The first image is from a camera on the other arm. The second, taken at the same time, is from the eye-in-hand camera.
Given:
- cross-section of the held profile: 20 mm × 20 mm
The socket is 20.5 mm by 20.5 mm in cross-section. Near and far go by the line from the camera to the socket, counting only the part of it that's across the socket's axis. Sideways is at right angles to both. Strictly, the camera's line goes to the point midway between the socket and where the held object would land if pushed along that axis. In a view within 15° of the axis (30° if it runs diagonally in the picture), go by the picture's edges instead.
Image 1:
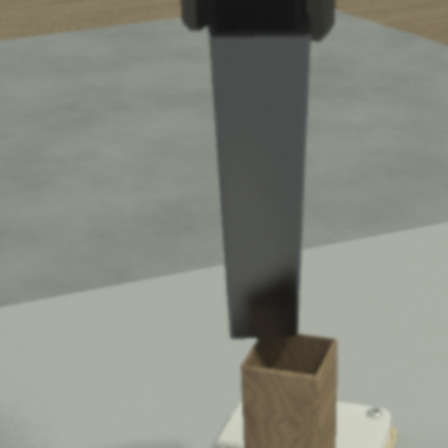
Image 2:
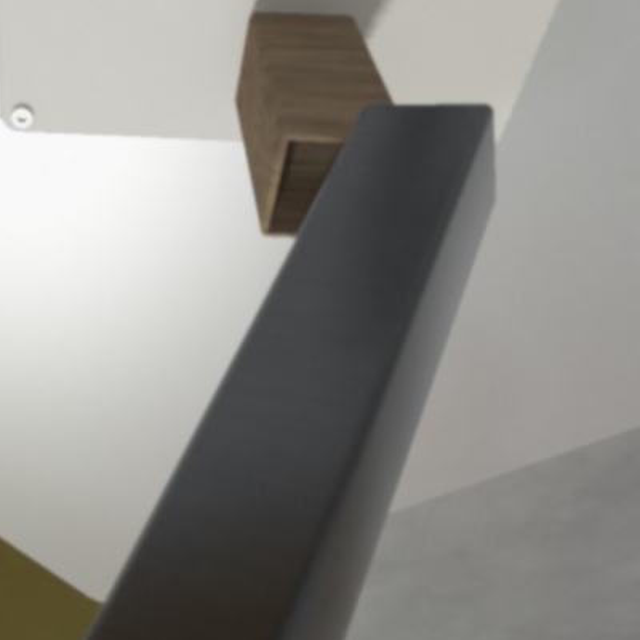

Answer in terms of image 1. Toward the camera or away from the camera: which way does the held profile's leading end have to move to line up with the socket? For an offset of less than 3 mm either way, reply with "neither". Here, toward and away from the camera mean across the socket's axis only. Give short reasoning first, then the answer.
Image 1: tip at (262, 309), socket at (290, 352)
Image 2: tip at (429, 155), socket at (333, 191)
Let g be the gap along the axis, d the offset away from image 1's camera, and s the offset to the right in image 1
s ≈ -7.9 mm
In image 1 it looks 12.6 mm out along the axis: 0.86 g + 0.51 d + 0.01 s = 12.6
In image 2 it looks 16.1 mm across the axis (right is positive): 0.99 d - 0.16 s = 16.1
Solving: g = 5.9 mm, d = 15.0 mm
=> Toward
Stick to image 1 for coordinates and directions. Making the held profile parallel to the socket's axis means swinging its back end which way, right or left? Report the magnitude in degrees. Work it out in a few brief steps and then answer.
Tip at (262, 309)
50 mm back along its center line: (260, 196)
If it were straight, that would be at (258, 143)
The difference has a component of 2.4 px right
At about 3.91 px/mm, that's 2.4 / 3.91 = 0.6 mm
Its back end leans asin(0.6 / 50) = 1° that way, so its tip points left
=> Left, 1 degree
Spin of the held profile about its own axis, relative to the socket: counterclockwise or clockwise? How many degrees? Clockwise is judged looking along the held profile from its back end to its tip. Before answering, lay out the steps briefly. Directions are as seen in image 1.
Across its tip, its midline runs from (227, 310) to (296, 307)
Matched to the socket, that would run from (229, 300) to (295, 317)
So it's rolled about 21° counterclockwise
=> Counterclockwise, 21 degrees
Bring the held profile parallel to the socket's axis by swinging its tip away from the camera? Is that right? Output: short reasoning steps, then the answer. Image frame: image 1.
If it were straight, the held profile would be seen about 62° from end-on
It's seen about 34° from end-on
Its back end leans 62 - 34 = 28° toward the camera, so its tip points away from the camera
=> No
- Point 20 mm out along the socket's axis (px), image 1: (289, 288)
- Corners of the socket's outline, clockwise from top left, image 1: (266, 330), (334, 339), (316, 375), (244, 365)
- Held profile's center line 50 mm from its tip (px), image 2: (334, 375)
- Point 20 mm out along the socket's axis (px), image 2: (356, 261)
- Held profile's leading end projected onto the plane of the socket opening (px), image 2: (420, 136)
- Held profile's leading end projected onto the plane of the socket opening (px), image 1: (262, 326)
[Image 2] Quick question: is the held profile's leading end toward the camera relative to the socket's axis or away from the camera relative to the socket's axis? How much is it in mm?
Toward, 4.0 mm
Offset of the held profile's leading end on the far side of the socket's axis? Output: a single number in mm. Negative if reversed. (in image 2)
-4.0
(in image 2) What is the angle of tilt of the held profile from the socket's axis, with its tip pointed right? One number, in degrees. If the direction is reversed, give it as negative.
+27
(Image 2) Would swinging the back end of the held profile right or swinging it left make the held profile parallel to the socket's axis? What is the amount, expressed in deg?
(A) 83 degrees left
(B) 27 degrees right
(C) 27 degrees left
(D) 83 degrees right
B
